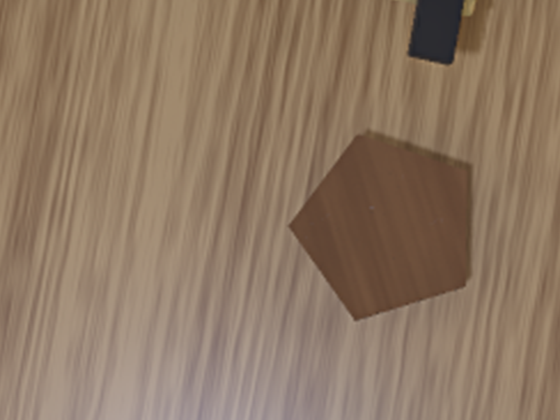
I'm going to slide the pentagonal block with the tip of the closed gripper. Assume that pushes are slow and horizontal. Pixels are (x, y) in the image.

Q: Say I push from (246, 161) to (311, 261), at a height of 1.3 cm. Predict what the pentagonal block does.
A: It slides, and turns counterclockwise by about 35° (seen from above).
